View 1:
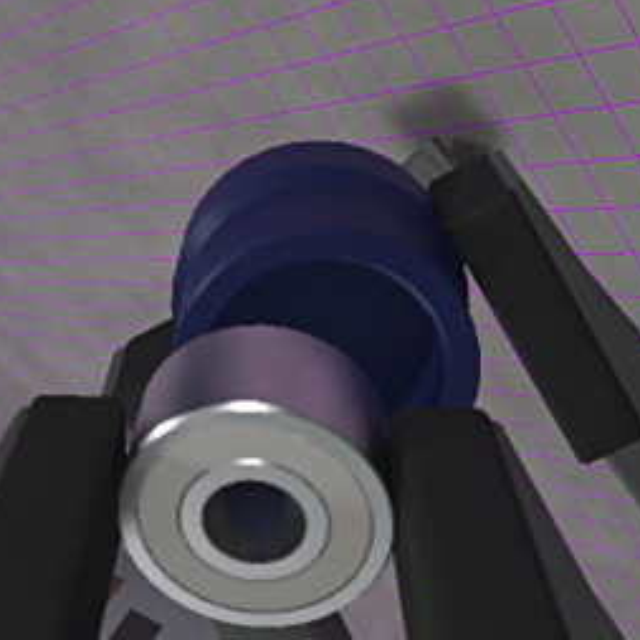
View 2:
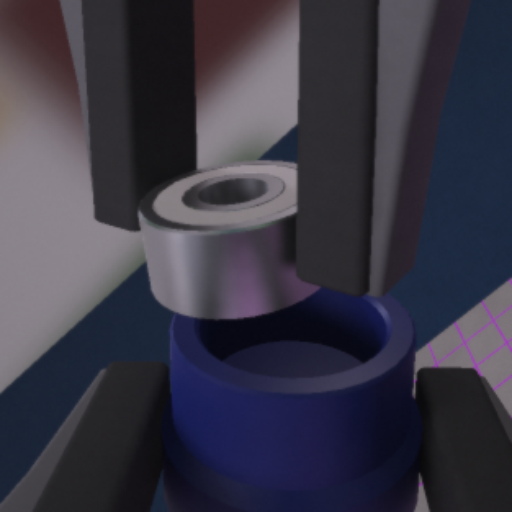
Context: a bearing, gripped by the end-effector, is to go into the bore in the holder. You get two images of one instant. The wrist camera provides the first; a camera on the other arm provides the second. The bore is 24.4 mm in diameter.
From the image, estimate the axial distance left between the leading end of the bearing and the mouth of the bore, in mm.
7 mm
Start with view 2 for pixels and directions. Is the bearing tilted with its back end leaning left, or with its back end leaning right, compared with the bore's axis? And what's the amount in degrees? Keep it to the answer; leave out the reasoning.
left, 6°
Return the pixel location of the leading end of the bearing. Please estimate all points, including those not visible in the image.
[243, 266]
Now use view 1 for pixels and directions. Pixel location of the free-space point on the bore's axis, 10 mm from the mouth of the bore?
[331, 434]
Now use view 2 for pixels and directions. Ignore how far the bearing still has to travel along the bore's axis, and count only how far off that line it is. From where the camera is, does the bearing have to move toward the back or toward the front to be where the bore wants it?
front
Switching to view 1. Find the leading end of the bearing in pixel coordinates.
[263, 432]
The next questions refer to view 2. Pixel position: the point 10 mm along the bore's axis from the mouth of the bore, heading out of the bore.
[294, 246]
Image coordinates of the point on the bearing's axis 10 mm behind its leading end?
[234, 195]
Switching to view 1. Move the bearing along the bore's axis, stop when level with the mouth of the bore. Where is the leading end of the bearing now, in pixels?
[264, 391]
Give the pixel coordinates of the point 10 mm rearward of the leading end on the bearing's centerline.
[254, 516]
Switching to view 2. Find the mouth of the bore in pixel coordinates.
[293, 318]
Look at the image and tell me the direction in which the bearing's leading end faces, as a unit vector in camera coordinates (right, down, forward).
[0.10, 0.96, 0.27]
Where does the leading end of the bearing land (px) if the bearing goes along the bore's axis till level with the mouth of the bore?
[244, 313]
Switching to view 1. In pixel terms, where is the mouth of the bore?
[325, 372]
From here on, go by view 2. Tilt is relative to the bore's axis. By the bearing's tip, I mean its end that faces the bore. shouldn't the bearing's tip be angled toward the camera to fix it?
yes
